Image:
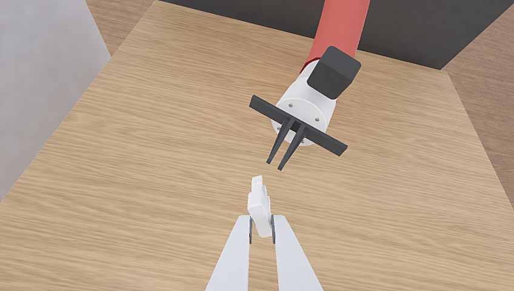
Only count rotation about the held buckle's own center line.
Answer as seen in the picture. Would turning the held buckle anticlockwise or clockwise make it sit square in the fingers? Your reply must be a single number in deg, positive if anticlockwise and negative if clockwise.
-17.0

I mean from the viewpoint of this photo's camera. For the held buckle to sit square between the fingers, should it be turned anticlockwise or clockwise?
clockwise

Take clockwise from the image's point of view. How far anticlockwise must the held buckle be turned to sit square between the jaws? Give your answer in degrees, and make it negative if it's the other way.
-17.0

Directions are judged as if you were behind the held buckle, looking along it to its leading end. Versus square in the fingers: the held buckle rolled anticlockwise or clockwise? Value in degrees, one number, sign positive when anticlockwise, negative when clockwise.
17.0
